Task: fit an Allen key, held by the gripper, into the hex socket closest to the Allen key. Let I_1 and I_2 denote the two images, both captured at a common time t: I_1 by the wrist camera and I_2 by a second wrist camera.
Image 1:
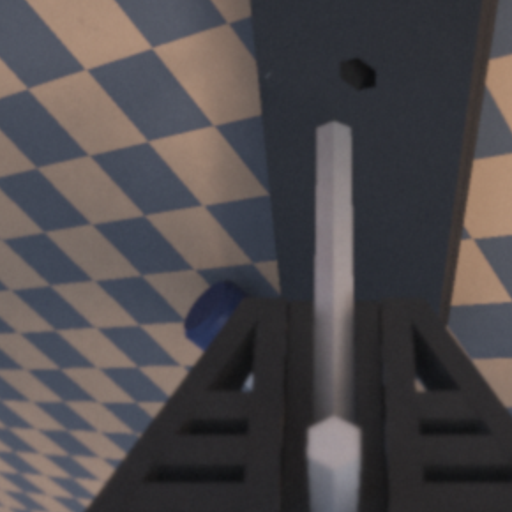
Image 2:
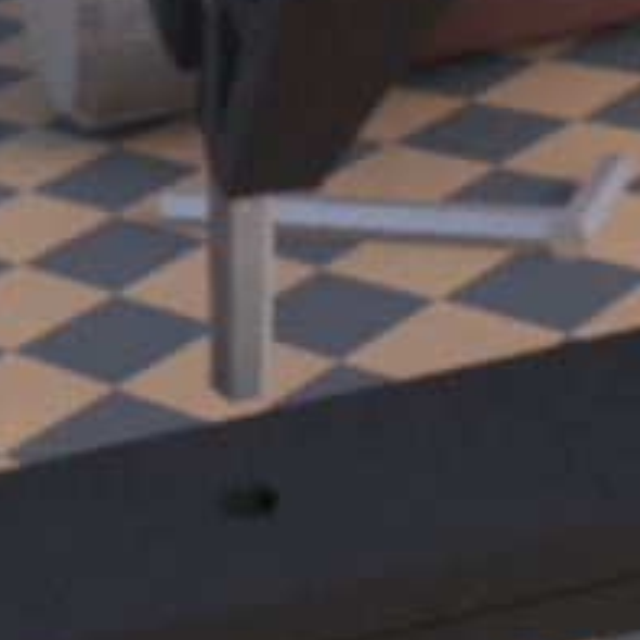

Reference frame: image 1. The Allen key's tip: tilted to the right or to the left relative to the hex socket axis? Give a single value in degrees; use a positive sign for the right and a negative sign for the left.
-19.9
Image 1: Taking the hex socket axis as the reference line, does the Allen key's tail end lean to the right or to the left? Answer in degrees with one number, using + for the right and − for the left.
19.9
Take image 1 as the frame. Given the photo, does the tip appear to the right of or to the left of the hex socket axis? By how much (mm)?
Right, 0.5 mm
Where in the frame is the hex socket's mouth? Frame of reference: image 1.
[358, 74]
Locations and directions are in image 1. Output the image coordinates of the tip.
[333, 132]
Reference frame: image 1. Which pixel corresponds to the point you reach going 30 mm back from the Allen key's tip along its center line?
[333, 437]
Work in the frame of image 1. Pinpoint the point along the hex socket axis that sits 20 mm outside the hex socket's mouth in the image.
[276, 231]
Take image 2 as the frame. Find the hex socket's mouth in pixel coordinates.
[248, 502]
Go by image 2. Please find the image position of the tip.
[240, 384]
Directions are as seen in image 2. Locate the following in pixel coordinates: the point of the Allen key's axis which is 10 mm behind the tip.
[240, 245]
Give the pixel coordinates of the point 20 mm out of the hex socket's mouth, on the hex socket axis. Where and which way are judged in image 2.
[219, 162]
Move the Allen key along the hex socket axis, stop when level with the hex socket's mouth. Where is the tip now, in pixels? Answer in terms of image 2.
[250, 506]
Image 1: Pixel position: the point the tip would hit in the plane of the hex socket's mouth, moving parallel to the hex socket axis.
[363, 76]
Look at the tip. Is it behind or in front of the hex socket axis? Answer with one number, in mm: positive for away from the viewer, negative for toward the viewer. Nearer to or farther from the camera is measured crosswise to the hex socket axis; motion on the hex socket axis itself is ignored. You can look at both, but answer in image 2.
-0.5
